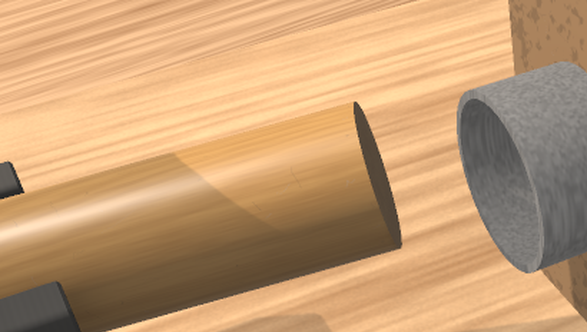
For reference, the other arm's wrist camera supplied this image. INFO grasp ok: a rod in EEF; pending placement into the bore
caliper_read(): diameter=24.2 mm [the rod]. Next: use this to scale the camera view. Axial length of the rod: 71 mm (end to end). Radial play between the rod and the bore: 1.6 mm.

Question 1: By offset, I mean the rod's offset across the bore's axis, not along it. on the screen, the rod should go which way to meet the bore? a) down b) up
a

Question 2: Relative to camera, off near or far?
Far

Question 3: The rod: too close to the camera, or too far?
Too far

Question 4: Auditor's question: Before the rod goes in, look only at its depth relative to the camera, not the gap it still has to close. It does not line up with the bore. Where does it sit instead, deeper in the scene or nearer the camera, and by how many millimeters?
Deeper in the scene, 8.9 mm

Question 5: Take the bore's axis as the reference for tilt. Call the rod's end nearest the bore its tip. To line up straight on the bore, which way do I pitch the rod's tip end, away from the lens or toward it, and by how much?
Away from the lens, 21°

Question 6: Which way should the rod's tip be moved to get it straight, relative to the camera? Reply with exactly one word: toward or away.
away

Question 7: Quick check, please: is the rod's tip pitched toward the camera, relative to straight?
Yes

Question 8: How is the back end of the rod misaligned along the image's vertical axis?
Tilted up

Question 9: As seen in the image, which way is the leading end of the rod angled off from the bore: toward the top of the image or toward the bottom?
bottom

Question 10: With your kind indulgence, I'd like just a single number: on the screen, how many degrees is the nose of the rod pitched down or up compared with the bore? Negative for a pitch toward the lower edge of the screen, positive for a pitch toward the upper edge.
-3°
